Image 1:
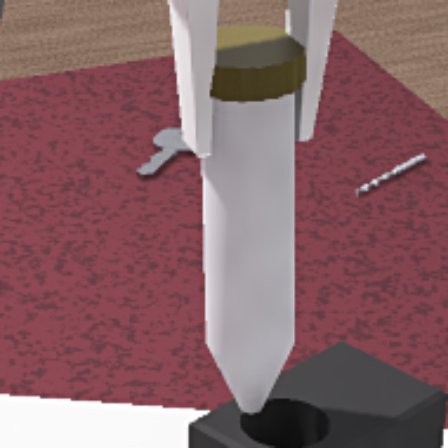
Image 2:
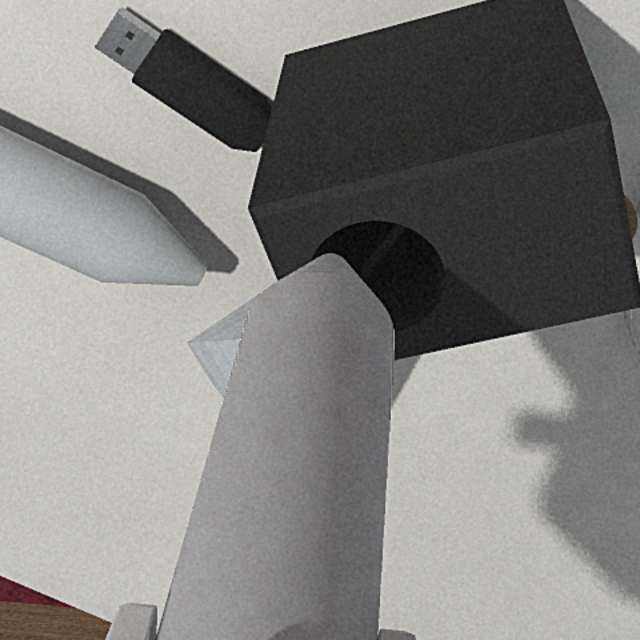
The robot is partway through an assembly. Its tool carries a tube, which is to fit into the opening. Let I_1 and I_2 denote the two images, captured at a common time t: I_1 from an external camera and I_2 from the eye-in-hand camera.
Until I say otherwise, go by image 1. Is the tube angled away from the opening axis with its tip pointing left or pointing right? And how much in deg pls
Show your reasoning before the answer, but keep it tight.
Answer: Tip at (251, 407)
50 mm back along its center line: (249, 264)
If it were straight, that would be at (257, 266)
The difference has a component of 8.5 px left
At about 3.37 px/mm, that's 8.5 / 3.37 = 2.5 mm
Its rear end leans asin(2.5 / 50) = 3° that way, so its tip points right
Final answer: right, 3°

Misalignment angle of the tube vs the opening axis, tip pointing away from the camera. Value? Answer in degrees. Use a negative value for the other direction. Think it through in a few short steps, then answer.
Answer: Tip at (251, 407)
50 mm back along its center line: (249, 264)
If it were straight, that would be at (257, 266)
The difference has a component of 2.1 px away from the camera
At about 1.63 px/mm, that's 2.1 / 1.63 = 1.3 mm
Its rear end leans asin(1.3 / 50) = 1° that way, so its tip points toward the camera
Final answer: -1

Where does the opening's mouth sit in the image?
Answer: (285, 423)

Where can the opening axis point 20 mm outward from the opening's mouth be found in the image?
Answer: (288, 368)

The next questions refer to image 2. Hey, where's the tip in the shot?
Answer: (331, 268)

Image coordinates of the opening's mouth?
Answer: (376, 279)

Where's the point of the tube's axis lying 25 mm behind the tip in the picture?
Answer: (319, 339)

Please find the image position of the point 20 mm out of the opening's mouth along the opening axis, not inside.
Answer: (374, 338)

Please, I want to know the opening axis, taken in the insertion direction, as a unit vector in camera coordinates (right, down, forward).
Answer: [0.01, -0.56, 0.83]

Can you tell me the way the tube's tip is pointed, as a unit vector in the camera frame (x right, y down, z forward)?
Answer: [0.04, -0.52, 0.86]

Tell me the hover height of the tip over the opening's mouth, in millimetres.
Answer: 4.9 mm

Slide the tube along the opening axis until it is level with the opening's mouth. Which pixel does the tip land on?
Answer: (332, 254)

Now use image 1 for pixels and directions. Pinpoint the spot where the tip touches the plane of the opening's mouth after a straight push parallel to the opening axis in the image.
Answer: (250, 420)

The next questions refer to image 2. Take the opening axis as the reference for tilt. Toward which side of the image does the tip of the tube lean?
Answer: Right

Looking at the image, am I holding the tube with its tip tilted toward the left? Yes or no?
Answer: No

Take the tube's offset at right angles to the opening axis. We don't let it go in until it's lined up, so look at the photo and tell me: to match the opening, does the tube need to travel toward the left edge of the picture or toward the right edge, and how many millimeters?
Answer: Toward the right edge, 9.3 mm

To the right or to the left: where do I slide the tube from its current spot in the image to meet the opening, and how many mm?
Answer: To the right, 9.3 mm

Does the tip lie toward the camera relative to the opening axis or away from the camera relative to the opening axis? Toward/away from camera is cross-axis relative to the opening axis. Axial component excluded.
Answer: toward

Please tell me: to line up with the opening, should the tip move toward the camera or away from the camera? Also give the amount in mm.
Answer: away, 5.3 mm
